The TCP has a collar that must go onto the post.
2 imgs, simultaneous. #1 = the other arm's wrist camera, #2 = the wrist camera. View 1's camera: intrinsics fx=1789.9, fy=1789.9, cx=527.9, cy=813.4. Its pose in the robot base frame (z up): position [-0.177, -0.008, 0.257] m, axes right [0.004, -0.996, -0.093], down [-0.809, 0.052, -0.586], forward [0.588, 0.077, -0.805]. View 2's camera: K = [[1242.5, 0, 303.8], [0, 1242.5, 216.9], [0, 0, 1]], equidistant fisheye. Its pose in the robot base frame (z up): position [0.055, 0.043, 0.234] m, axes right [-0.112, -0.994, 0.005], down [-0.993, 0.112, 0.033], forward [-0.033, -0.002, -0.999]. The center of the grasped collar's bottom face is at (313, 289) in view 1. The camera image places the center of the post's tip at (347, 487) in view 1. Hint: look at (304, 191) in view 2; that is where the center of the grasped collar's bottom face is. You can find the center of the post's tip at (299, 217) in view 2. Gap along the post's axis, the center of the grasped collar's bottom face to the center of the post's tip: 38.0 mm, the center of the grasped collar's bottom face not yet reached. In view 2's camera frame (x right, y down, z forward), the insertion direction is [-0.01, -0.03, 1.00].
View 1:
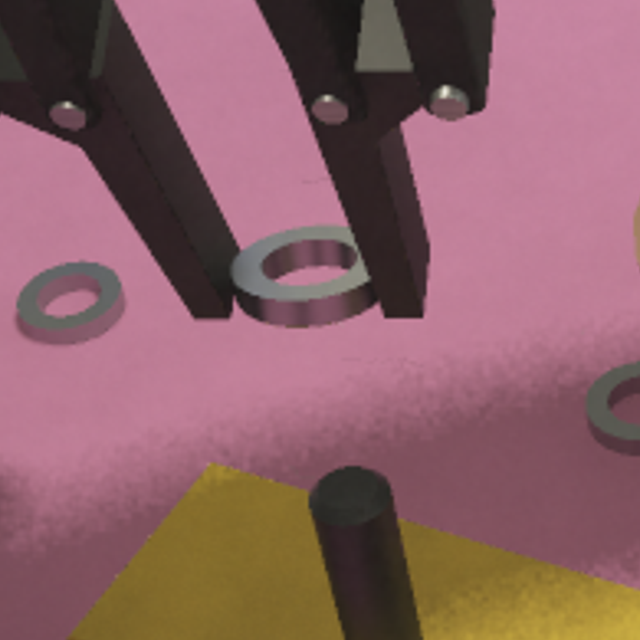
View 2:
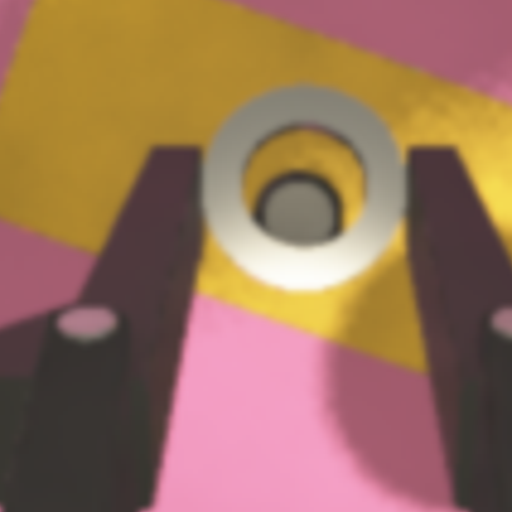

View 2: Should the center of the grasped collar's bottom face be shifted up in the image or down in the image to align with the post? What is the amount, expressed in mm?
4.4 mm down

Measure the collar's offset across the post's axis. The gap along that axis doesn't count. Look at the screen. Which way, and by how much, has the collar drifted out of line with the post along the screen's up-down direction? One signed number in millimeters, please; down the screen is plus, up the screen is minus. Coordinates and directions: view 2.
-4.4 mm

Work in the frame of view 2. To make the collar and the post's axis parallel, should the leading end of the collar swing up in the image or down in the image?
up

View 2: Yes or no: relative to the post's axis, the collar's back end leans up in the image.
yes
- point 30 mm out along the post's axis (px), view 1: (314, 348)
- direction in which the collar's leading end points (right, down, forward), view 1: [0.07, 0.72, 0.69]
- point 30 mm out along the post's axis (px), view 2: (299, 224)
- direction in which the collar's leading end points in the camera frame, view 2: [-0.01, 0.14, 0.99]
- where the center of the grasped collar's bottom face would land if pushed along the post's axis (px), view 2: (302, 188)
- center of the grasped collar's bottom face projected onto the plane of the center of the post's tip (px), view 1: (355, 469)

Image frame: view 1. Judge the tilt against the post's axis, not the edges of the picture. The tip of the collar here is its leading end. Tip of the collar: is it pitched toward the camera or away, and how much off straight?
Toward, 9°

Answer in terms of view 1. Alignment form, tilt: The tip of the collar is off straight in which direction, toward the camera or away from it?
The tip is off straight by 9° toward the camera.
